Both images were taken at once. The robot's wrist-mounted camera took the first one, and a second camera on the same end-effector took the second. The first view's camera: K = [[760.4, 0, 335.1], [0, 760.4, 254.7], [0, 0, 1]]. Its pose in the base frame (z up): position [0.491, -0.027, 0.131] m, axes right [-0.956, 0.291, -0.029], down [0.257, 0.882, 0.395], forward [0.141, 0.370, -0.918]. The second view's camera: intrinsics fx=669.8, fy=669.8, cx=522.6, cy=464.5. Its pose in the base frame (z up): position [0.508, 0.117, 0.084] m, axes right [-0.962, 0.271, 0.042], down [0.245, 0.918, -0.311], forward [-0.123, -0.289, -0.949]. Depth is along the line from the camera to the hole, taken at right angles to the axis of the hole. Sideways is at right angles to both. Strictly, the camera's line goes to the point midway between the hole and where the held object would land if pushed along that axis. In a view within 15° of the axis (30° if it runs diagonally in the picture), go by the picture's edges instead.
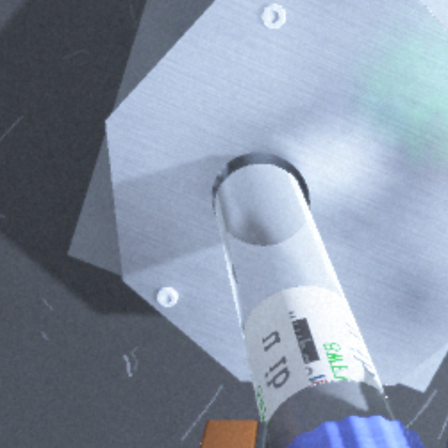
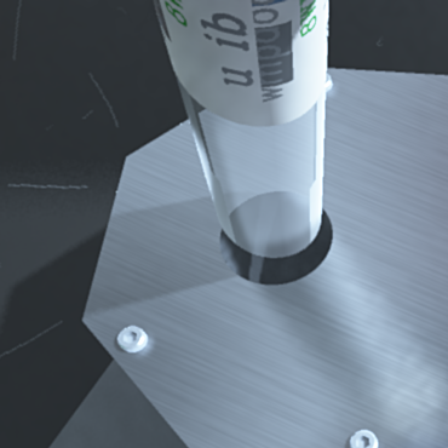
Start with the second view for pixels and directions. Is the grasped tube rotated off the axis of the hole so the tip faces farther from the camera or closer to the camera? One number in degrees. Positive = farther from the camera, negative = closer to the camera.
+18

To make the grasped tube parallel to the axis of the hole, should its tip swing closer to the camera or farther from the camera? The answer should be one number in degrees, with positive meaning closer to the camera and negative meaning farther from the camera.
+18

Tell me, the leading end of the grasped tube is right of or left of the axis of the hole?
Right

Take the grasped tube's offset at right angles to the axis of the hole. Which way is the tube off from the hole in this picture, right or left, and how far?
Right, 0.9 mm

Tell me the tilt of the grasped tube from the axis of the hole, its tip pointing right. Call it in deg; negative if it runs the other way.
-8

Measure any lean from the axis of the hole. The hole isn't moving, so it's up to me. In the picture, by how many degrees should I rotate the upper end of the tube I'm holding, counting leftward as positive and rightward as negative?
8°

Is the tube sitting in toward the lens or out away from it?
out

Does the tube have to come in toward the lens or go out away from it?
in
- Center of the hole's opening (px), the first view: [260, 200]
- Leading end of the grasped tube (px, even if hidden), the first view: [258, 200]
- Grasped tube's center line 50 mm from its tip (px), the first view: [304, 348]
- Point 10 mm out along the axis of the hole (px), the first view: [255, 215]
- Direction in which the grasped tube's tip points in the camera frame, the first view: [-0.24, -0.56, 0.80]
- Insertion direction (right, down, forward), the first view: [0.03, -0.39, 0.92]
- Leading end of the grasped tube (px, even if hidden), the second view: [269, 212]
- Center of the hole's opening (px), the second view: [276, 237]
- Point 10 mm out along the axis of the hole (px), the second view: [260, 203]
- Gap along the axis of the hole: 5.4 mm
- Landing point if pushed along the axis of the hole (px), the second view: [278, 229]
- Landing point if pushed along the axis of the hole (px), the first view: [260, 192]

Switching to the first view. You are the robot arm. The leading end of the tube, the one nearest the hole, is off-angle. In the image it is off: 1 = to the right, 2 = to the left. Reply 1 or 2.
2

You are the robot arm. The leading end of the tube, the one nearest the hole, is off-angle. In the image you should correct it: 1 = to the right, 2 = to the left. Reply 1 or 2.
1
